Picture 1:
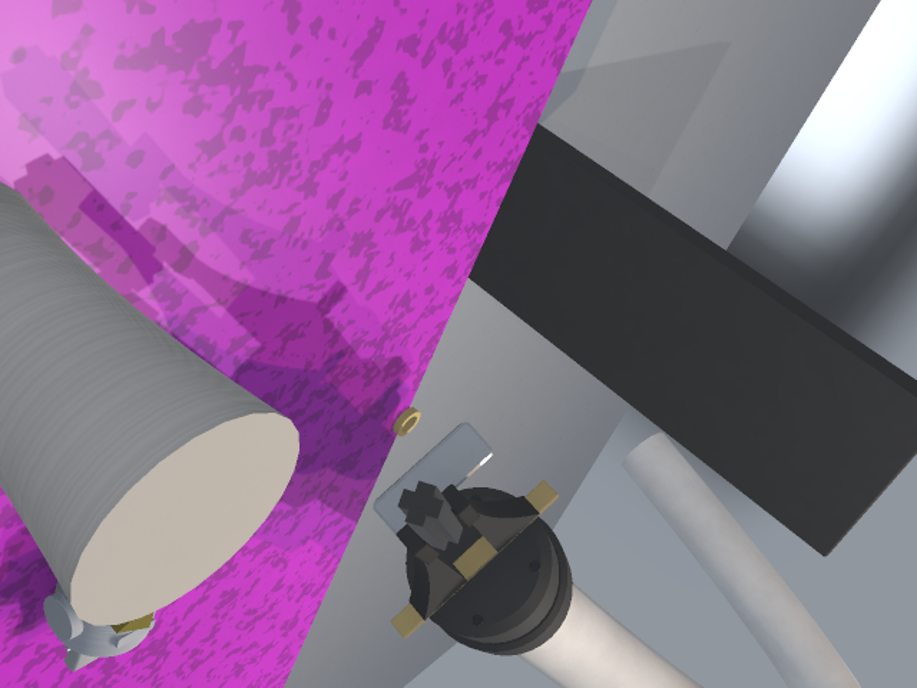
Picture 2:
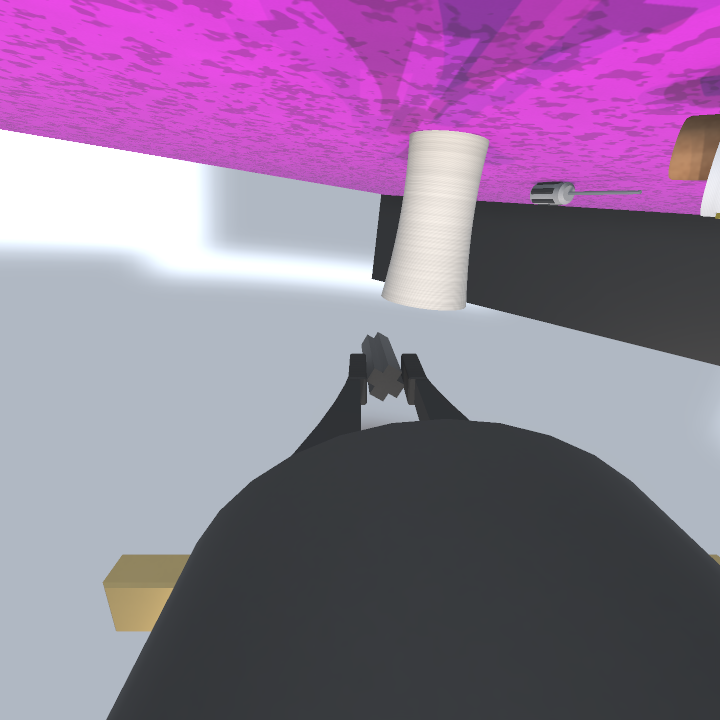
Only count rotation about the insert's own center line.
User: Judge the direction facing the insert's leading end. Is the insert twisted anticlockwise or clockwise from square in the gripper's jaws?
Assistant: anticlockwise
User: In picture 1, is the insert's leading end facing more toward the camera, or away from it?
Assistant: toward
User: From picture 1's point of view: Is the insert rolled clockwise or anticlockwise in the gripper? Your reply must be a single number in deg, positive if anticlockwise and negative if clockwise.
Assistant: 31
